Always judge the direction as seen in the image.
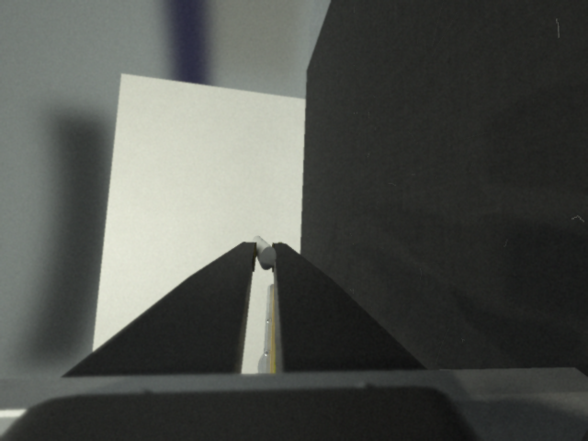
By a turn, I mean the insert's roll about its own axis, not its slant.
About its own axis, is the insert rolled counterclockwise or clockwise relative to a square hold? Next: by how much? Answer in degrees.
clockwise, 10 deg
